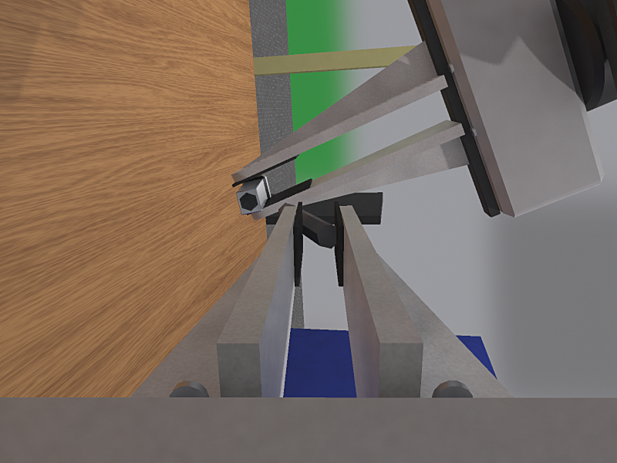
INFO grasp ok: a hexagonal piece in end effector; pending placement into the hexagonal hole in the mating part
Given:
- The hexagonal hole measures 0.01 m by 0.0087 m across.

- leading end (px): (287, 211)
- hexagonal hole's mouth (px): (248, 201)
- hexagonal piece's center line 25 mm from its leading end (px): (300, 220)
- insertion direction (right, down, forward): [0.02, -0.28, 0.96]
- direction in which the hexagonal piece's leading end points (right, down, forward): [-0.29, -0.19, 0.94]
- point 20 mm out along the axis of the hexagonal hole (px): (242, 211)
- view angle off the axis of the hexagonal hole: 15.3°
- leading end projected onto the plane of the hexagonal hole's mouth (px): (287, 209)
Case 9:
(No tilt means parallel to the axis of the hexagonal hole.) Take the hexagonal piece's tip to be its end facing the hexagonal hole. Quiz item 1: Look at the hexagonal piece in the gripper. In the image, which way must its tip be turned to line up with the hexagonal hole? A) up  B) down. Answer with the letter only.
A
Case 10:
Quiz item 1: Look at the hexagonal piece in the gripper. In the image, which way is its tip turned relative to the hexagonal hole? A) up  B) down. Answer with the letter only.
B
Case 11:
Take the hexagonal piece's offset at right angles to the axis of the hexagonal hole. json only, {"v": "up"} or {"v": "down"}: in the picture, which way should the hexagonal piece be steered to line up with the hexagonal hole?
{"v": "up"}
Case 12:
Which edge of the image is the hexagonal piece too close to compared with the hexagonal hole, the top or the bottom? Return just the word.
bottom
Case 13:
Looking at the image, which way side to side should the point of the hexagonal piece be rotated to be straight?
Right
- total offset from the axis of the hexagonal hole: 20.6 mm
